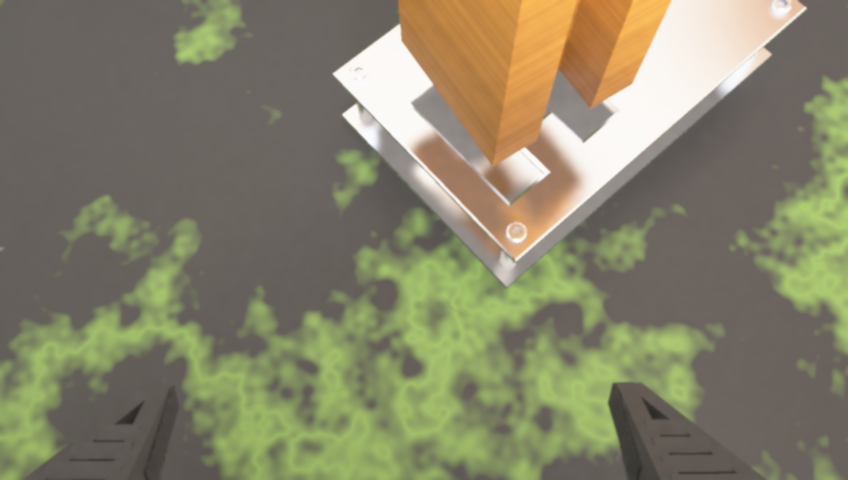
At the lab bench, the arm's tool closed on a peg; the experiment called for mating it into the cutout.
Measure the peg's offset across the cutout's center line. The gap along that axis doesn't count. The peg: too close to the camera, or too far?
Too close
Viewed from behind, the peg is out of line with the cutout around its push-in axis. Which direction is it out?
Clockwise
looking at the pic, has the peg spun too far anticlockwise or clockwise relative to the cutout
clockwise
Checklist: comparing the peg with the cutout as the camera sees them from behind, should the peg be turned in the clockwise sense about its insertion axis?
No
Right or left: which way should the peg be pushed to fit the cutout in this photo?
It should be pushed to the right.
